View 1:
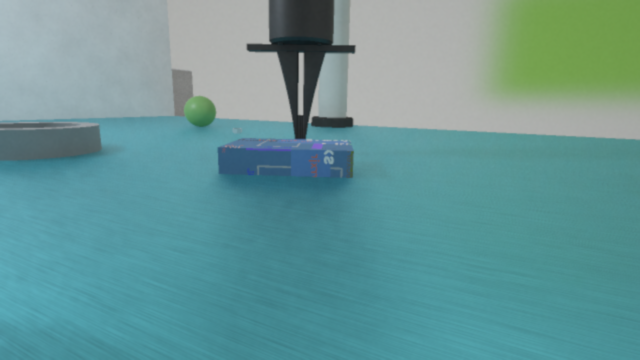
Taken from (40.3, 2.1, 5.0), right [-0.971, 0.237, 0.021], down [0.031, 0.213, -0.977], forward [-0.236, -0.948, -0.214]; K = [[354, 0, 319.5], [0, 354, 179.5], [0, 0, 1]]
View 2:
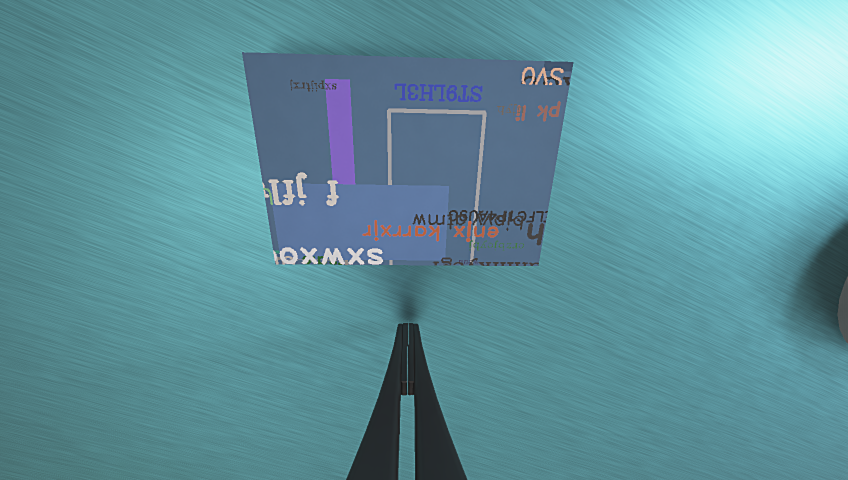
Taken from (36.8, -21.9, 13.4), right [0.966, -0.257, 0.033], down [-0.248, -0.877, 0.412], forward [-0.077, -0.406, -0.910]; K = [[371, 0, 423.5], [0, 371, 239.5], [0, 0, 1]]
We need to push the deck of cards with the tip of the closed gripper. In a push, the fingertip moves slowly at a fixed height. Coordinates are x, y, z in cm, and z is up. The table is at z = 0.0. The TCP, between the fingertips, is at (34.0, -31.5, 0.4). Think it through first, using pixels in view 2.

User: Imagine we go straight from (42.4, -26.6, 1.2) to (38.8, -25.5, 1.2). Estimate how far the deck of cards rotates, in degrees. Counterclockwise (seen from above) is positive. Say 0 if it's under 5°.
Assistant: Center of mass: (409, 166)
Path: (606, 172) to (498, 170)
The line of the push goes through the center of mass.
That leaves almost no lever to turn it.
Answer: 0
